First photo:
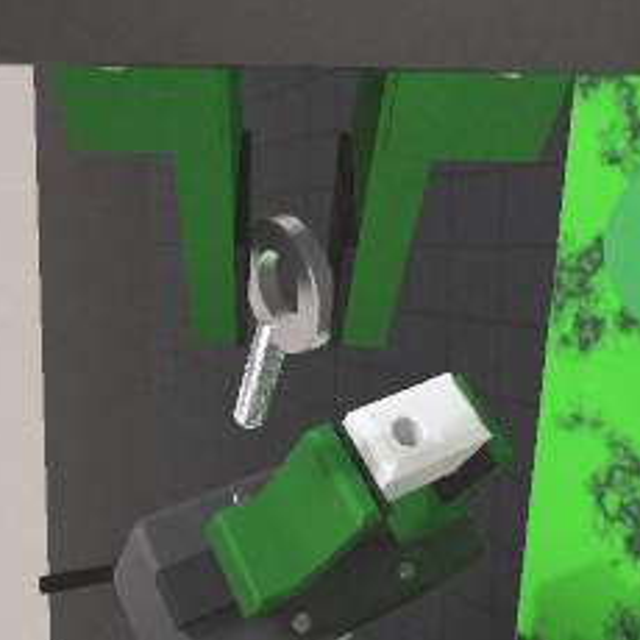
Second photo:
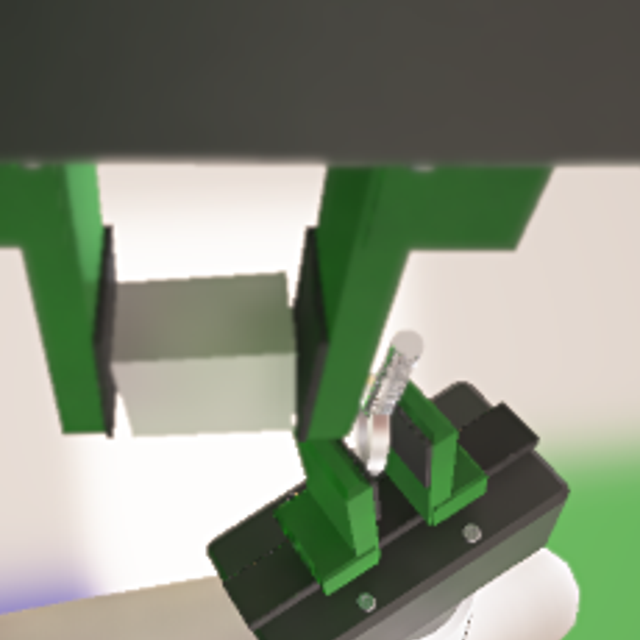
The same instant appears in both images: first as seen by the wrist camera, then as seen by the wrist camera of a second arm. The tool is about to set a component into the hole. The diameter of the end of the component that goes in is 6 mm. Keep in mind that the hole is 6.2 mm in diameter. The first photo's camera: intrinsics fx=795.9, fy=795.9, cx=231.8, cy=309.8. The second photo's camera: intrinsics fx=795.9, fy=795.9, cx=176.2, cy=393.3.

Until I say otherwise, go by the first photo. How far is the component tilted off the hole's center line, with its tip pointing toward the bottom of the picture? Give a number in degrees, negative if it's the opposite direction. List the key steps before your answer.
Tip at [249, 416]
30 mm back along its center line: [279, 310]
If it were straight, that would be at [282, 338]
The difference has a component of 29.1 px toward the top of the picture
At about 5.24 px/mm, that's 29.1 / 5.24 = 5.6 mm
Its rear end leans asin(5.6 / 30) = 11° that way, so its tip points toward the bottom of the picture
=> 11
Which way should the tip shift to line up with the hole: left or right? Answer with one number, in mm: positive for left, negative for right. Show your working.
Tip at [249, 416], hole at [408, 430]
Gap along the axis ≈ 2.9 mm
Pushed straight in, it lands at [247, 422]
Its miss has a component of 162.4 px left
Scale that way ≈ 4.91 px/mm
Offset = 162.4 / 4.91 = 33.1 mm
=> -33.1
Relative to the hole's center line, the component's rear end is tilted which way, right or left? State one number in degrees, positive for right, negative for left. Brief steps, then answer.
Tip at [249, 416]
30 mm back along its center line: [279, 310]
If it were straight, that would be at [282, 338]
The difference has a component of 1.7 px left
At about 6.03 px/mm, that's 1.7 / 6.03 = 0.3 mm
Its rear end leans asin(0.3 / 30) = 1° that way, so its tip points right
=> -1
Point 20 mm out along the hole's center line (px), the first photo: [446, 385]
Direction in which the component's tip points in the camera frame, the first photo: [-0.15, 0.68, 0.72]
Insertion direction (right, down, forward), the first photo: [-0.16, 0.53, 0.83]
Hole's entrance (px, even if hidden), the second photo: [240, 405]
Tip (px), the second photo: [408, 342]
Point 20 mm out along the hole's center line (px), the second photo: [244, 465]
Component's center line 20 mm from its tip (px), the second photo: [385, 391]
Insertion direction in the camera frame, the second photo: [-0.11, -0.58, -0.81]
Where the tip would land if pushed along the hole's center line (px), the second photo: [410, 332]
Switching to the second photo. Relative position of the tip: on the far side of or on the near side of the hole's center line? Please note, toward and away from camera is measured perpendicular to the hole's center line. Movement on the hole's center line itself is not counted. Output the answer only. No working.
Far side
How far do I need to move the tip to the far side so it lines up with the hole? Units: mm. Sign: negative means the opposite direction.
-18.2
